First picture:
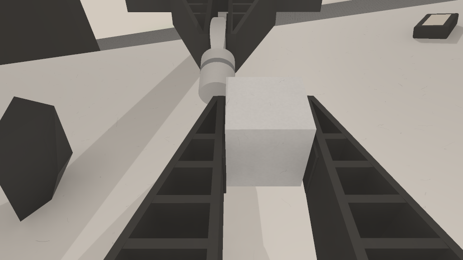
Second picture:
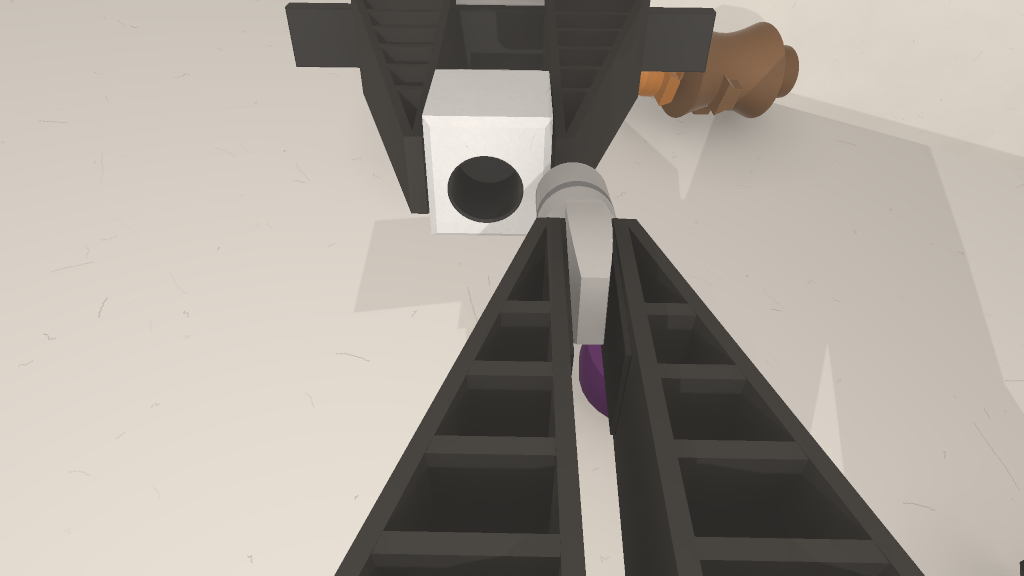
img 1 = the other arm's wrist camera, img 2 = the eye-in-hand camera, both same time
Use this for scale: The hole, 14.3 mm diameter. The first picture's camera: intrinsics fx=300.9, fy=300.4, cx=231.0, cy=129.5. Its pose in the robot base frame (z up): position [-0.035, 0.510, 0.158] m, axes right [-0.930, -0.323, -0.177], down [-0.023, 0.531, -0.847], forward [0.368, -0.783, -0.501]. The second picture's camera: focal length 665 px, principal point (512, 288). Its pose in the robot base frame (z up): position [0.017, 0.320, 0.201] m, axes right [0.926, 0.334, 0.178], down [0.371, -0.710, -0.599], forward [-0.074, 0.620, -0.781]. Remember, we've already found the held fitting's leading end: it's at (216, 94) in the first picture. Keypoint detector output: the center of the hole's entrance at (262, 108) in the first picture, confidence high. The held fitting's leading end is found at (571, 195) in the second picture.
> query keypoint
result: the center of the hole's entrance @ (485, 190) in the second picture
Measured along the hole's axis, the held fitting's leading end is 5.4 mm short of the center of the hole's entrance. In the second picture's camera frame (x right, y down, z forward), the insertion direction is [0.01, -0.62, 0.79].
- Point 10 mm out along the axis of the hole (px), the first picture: (260, 91)
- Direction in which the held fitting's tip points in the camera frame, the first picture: [0.00, 0.80, -0.60]
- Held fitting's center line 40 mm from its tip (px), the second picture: (591, 303)
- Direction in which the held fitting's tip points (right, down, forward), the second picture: [0.01, -0.50, 0.87]
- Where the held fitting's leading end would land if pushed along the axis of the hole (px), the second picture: (569, 181)
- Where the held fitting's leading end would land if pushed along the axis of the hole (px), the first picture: (216, 104)
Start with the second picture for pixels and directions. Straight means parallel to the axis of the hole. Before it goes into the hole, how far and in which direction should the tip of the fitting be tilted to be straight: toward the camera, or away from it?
8° toward the camera
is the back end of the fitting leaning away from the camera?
no
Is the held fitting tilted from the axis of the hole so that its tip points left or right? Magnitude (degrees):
0 deg
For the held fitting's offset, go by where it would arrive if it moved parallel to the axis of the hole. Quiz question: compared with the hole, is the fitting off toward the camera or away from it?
Toward it
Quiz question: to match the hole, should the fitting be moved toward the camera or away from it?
Away from it
